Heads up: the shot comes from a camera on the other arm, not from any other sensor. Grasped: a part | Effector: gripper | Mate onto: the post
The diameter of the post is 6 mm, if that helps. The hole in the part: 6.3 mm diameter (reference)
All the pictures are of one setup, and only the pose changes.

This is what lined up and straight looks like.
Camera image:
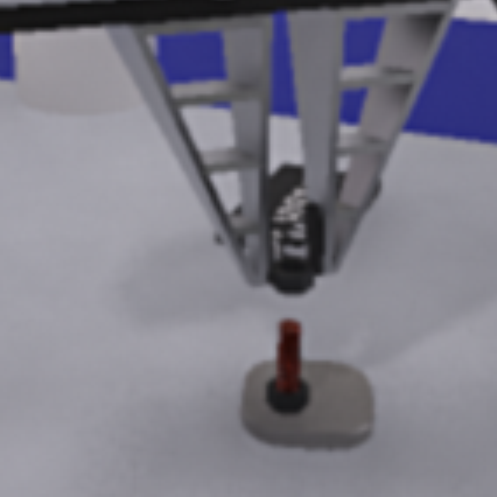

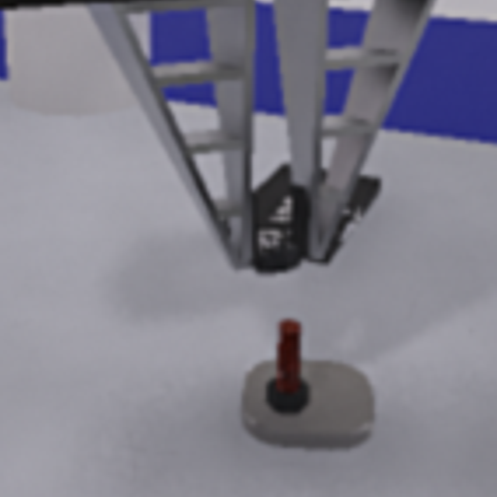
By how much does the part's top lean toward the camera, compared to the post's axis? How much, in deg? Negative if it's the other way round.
-17
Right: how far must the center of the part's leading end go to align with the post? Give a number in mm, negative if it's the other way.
3.1
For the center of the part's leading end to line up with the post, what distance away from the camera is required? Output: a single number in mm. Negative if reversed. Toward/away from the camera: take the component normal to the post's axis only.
1.8
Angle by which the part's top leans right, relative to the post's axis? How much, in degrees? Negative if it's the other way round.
-13
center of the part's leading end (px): (278, 270)

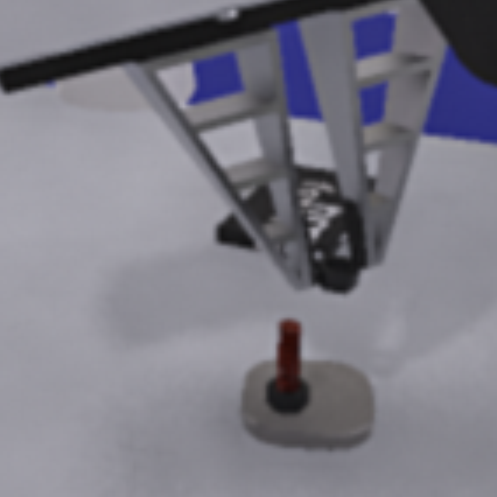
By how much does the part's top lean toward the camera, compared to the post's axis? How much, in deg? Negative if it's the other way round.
5
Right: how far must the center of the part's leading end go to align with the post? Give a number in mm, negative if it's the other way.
-10.4
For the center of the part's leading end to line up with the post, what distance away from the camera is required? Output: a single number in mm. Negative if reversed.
-4.8
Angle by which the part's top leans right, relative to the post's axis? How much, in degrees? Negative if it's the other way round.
6
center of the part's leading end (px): (334, 283)

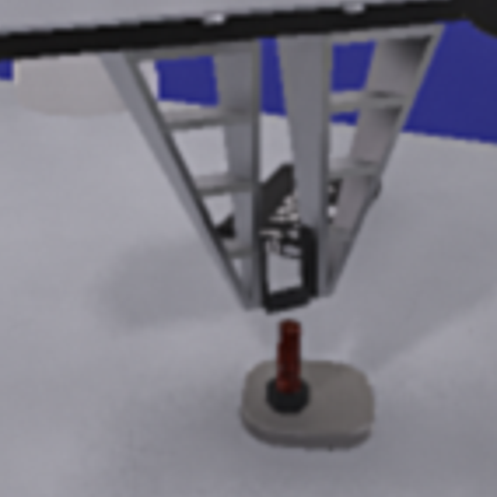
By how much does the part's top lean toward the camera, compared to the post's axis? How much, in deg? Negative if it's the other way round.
-28
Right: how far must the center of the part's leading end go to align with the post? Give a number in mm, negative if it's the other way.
0.5
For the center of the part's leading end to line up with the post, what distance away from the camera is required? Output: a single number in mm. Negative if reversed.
1.1
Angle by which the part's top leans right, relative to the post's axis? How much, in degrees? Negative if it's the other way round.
-16
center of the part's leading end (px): (288, 309)

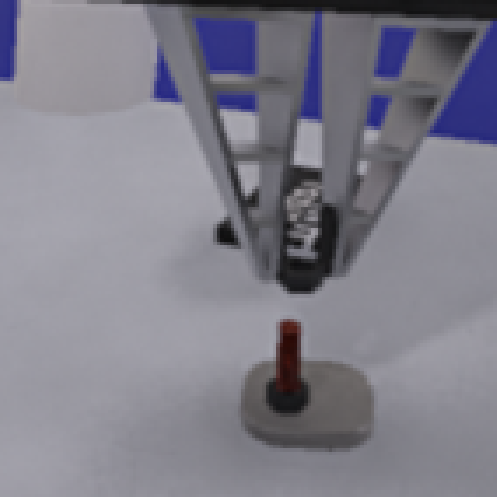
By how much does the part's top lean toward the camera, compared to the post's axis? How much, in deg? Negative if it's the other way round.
0
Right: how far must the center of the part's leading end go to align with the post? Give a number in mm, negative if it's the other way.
-2.1
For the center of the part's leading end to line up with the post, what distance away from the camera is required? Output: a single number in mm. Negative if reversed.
-2.8
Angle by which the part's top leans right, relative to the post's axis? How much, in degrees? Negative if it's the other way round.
0
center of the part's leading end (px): (300, 284)

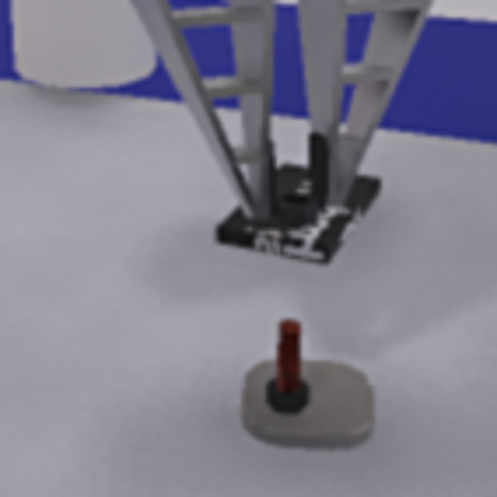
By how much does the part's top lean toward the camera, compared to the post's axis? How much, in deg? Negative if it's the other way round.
0
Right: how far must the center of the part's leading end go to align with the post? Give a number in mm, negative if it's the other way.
-0.1
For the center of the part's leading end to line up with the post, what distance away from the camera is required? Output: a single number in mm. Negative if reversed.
0.1
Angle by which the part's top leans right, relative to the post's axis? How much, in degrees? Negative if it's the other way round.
2
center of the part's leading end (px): (293, 219)

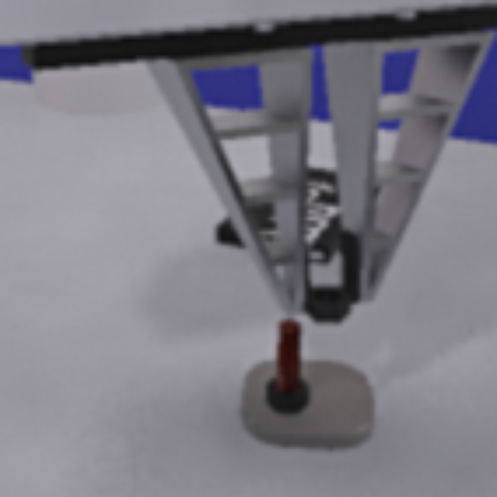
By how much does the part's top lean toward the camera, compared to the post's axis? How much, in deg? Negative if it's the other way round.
5
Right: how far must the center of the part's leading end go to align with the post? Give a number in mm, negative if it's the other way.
-8.9
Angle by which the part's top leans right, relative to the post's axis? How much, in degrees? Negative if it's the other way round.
-2
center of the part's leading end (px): (327, 313)

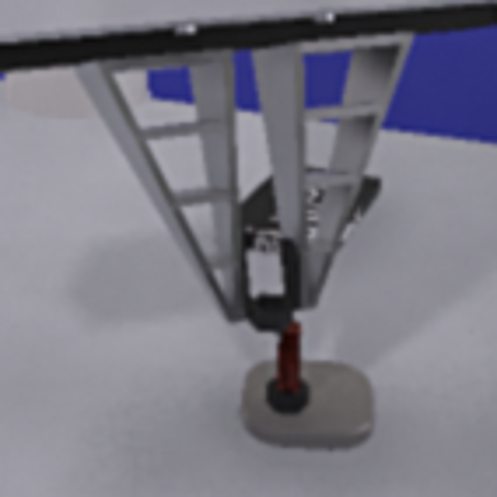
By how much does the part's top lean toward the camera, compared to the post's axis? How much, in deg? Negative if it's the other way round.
3
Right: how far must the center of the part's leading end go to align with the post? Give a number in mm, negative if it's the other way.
4.9
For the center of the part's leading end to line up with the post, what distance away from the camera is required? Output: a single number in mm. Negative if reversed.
2.3
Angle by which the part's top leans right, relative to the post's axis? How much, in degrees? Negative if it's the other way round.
1
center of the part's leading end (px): (269, 322)
